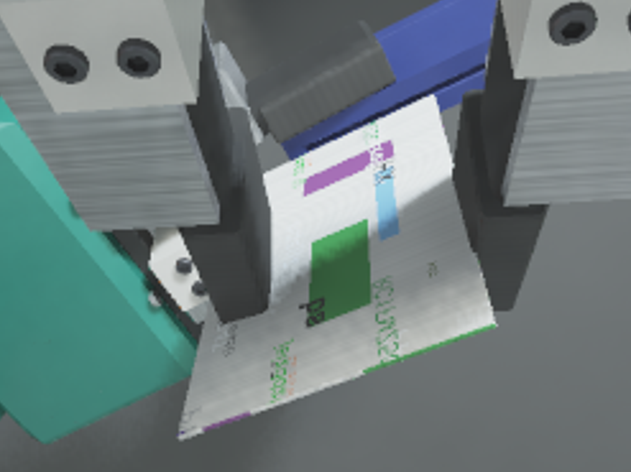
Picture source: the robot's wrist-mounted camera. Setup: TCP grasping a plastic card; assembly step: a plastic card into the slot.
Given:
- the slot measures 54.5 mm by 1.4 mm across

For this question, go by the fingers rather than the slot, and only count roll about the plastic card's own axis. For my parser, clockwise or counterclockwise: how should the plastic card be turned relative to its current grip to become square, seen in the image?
clockwise
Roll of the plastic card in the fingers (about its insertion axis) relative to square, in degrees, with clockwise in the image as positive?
-23°
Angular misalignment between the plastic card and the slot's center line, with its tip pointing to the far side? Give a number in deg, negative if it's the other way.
0
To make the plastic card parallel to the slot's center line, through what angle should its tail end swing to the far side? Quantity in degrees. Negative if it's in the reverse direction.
0
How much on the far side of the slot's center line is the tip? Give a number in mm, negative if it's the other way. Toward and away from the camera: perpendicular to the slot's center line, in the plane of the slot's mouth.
7.3
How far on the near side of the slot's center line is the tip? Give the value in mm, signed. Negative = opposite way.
-7.3
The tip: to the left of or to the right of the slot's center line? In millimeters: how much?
19.1 mm left
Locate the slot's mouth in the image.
[407, 103]
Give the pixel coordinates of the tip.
[330, 143]
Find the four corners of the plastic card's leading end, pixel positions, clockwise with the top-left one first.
[240, 184], [427, 96], [429, 99], [242, 187]
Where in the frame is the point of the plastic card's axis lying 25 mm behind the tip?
[329, 193]
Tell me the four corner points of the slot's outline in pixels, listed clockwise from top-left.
[308, 146], [513, 50], [515, 55], [311, 151]
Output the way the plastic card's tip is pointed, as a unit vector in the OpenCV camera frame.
[0.04, -0.61, 0.80]
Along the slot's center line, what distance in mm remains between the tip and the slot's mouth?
2.7 mm
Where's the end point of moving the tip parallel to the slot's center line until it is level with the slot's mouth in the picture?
[330, 139]
